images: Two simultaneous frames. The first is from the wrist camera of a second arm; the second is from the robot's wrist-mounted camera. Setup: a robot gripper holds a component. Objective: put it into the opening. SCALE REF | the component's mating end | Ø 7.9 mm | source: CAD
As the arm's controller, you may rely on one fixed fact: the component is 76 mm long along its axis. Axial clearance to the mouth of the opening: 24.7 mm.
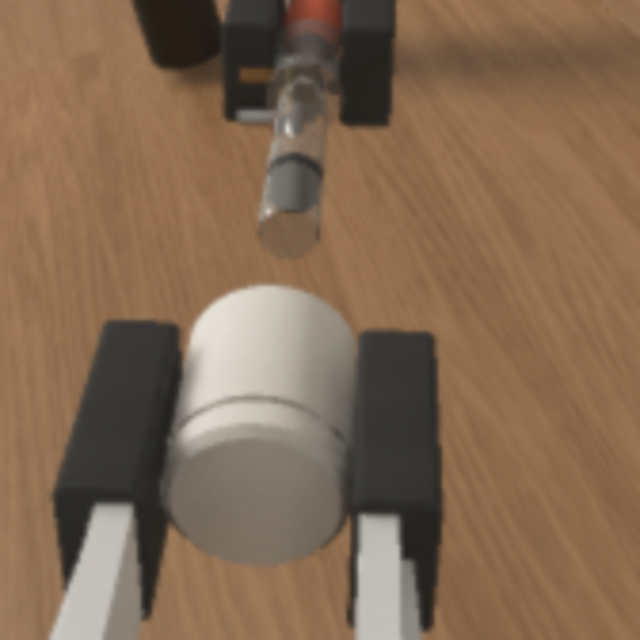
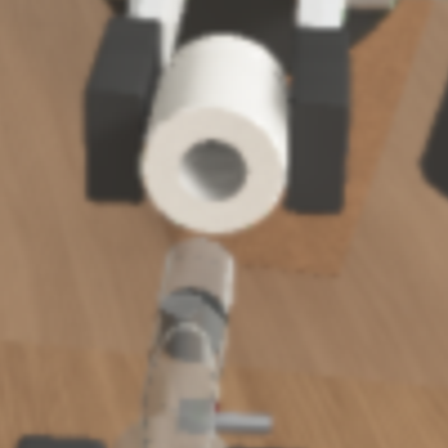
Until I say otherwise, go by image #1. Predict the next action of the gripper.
It's lined up and straight, so slide it straight in.
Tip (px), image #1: (288, 234)
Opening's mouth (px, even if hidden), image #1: (273, 353)
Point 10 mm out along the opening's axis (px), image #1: (280, 301)
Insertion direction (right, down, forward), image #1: [-0.03, 0.55, -0.83]
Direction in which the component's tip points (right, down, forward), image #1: [-0.03, 0.55, -0.83]
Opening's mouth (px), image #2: (212, 171)
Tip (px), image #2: (199, 266)
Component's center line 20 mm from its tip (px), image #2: (185, 360)
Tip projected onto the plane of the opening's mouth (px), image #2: (212, 171)
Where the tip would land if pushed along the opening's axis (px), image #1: (273, 353)
